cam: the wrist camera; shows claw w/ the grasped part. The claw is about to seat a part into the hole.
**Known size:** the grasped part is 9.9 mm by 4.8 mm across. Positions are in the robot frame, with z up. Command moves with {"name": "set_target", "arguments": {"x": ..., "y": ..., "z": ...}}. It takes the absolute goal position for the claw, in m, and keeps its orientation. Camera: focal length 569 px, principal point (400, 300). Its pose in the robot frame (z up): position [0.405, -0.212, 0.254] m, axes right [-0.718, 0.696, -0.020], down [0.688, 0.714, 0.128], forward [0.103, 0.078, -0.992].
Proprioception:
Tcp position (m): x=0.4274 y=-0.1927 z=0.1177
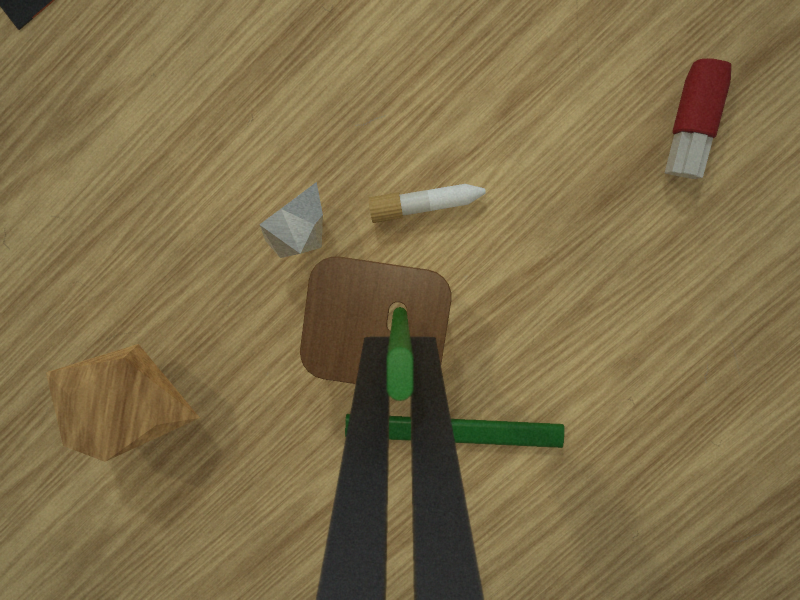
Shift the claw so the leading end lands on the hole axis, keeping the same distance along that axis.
{"name": "set_target", "arguments": {"x": 0.4285, "y": -0.1935, "z": 0.1177}}
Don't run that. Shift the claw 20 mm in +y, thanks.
{"name": "set_target", "arguments": {"x": 0.4274, "y": -0.1727, "z": 0.1177}}
